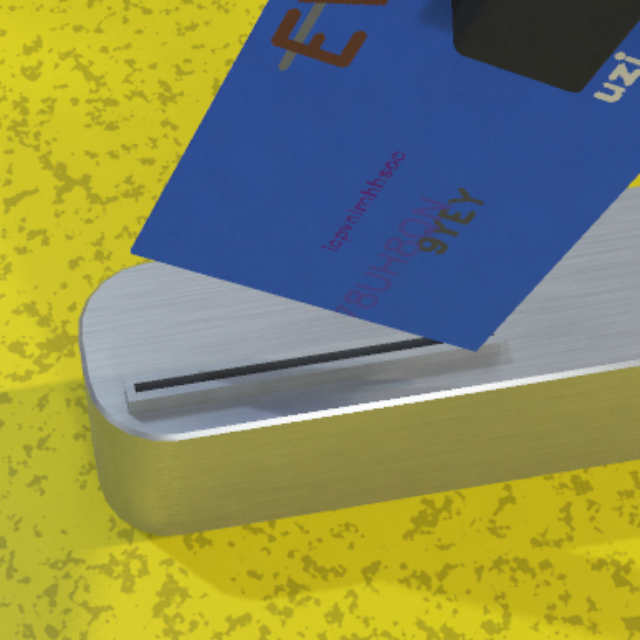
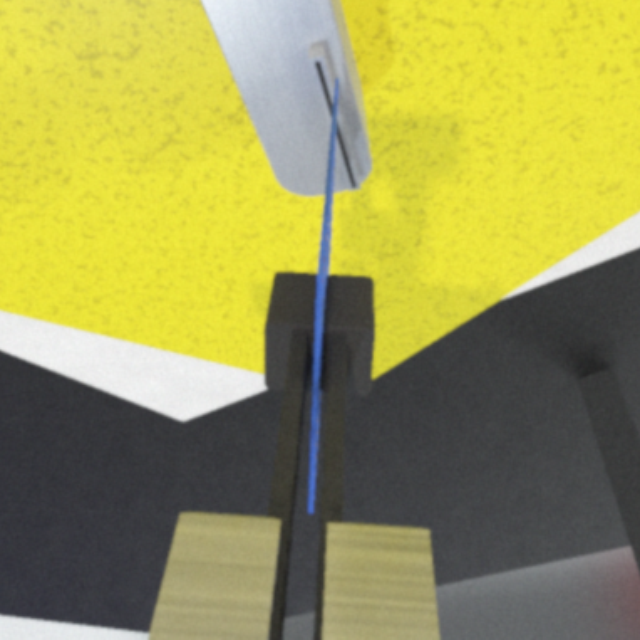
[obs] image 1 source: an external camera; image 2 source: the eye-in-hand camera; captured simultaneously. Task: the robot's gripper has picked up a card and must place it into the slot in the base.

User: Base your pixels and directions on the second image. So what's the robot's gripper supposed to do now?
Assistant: Tilt the card's back end 4.3° right and 21.5° away from the camera, pivoting on its tip. Twist it 14.4° counterclockwise, as seen from its back end. Shift the card 2.3 mm right and 1.6 mm towards the camera. Then guide it straight in.
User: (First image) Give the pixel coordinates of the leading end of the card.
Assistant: (307, 302)
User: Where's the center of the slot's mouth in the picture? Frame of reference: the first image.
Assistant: (315, 359)
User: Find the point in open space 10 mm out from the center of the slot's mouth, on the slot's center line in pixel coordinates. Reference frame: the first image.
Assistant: (319, 325)
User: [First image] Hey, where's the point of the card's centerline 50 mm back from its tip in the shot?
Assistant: (481, 66)
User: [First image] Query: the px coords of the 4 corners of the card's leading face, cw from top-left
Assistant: (139, 252), (466, 345), (466, 350), (139, 257)
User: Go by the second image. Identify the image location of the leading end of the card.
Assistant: (333, 167)
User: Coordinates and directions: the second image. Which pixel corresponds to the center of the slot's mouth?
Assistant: (337, 130)
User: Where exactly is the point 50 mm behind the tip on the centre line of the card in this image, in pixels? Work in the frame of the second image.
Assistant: (324, 276)
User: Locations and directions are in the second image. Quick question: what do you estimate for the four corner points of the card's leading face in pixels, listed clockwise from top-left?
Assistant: (335, 82), (338, 82), (331, 243), (328, 243)
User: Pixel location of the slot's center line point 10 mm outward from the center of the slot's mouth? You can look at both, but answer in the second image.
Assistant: (340, 156)
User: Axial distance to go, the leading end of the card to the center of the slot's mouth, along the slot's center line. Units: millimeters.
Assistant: 12.6 mm
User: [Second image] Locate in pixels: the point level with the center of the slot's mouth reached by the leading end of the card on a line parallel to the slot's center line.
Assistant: (330, 135)
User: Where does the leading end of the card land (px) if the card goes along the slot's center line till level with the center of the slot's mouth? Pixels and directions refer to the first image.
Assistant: (303, 346)
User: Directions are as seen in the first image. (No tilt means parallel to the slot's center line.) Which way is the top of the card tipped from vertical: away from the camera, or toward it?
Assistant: away
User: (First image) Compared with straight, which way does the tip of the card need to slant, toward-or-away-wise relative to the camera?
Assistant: Away from the camera
